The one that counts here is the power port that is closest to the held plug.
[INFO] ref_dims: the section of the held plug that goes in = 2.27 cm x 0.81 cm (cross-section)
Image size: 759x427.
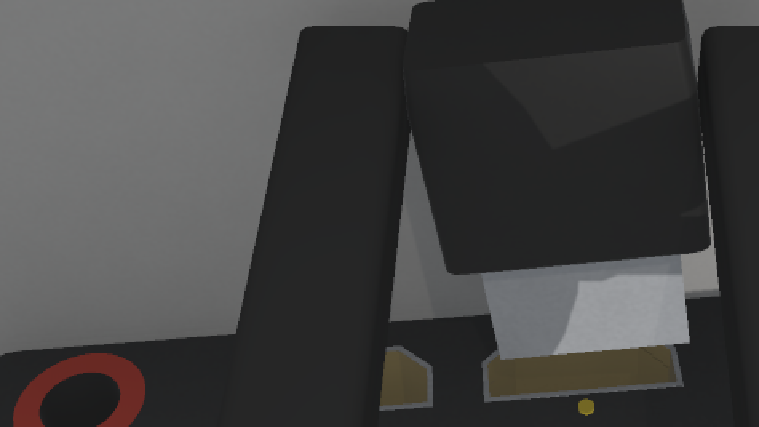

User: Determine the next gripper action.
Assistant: Tilt the held plug's back end 7 degrees right, pivoting on its tip. Twist it 5 degrees counterclockwise, as seen from its back end. Move the held plug 2 mm left. Then push it straight in.
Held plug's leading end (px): (594, 327)
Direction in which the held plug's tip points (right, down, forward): [0.13, 0.82, 0.56]
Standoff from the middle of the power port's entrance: 7 mm
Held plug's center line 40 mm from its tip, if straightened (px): (596, 62)
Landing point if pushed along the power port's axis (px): (593, 365)
